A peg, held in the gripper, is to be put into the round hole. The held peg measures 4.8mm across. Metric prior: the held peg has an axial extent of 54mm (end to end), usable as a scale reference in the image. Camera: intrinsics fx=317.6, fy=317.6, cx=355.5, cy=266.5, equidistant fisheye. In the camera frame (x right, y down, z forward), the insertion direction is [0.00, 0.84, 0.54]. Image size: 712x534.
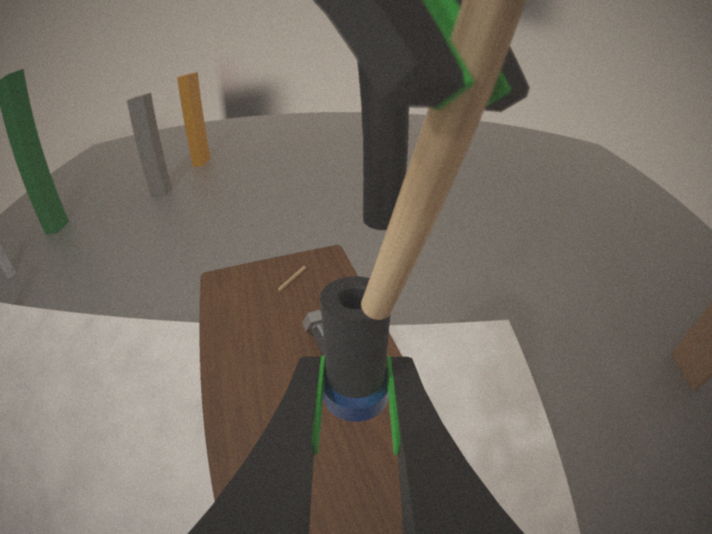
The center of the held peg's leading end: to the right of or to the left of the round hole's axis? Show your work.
Leading end at x=375, y=308, round hole at x=356, y=296
Gap along the axis ≈ 3.6 mm
Pushed straight in, it lands at x=374, y=325
Its miss has a component of 19.5 px right
Scale that way ≈ 5.87 px/mm
Offset = 19.5 / 5.87 = 3.3 mm
Final answer: right
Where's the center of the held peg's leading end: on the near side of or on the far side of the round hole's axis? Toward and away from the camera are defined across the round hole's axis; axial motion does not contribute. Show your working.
Leading end at x=375, y=308, round hole at x=356, y=296
Gap along the axis ≈ 3.6 mm
Pushed straight in, it lands at x=374, y=325
Its miss has a component of 28.6 px to the near side
Scale that way ≈ 3.81 px/mm
Offset = 28.6 / 3.81 = 7.5 mm
Final answer: near side
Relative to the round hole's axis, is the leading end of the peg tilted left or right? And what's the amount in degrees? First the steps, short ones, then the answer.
Leading end at x=375, y=308
30 mm back along its center line: x=449, y=126
If it were straight, that would be at x=382, y=100
The difference has a component of 57.0 px right
At about 9.66 px/mm, that's 57.0 / 9.66 = 5.9 mm
Its back end leans asin(5.9 / 30) = 11° that way, so its leading end points left
Final answer: 11 degrees left
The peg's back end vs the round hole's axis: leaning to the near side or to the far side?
near side
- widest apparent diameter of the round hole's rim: 34 px
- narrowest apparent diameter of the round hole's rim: 21 px
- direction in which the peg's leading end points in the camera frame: [-0.19, 0.65, 0.74]
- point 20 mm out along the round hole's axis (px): x=356, y=189
